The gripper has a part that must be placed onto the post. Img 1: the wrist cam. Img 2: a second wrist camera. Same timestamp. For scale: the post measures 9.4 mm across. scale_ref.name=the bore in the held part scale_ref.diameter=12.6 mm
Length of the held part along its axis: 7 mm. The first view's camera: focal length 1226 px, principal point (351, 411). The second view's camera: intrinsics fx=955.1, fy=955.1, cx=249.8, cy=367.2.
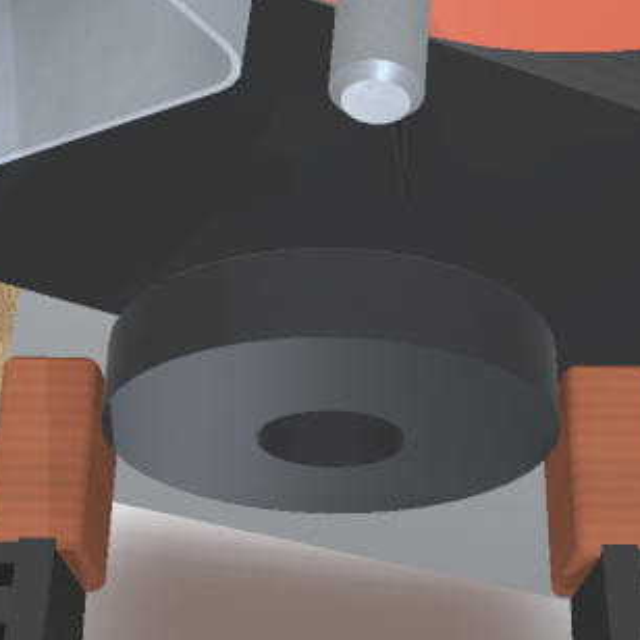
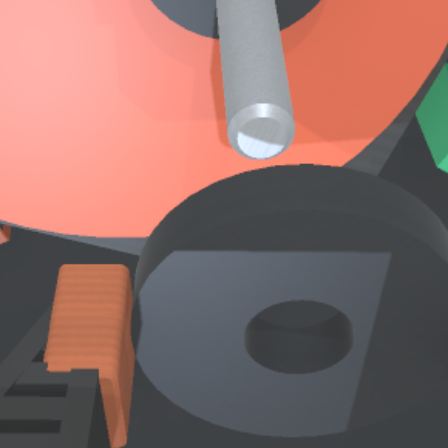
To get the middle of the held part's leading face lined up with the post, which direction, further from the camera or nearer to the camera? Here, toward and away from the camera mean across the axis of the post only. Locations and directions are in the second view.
Nearer

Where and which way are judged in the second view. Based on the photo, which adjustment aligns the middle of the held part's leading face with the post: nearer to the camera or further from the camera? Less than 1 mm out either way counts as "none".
Nearer
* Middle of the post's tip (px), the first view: (375, 102)
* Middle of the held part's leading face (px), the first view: (332, 360)
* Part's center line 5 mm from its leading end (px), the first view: (331, 413)
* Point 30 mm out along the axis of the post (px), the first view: (353, 383)
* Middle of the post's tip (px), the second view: (262, 138)
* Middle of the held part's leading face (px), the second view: (296, 291)
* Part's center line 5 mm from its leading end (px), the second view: (298, 322)
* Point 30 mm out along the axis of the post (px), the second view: (281, 295)
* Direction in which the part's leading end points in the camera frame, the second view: [0.00, -0.77, 0.64]
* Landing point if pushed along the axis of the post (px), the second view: (276, 144)
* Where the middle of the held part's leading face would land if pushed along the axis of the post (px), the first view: (355, 93)
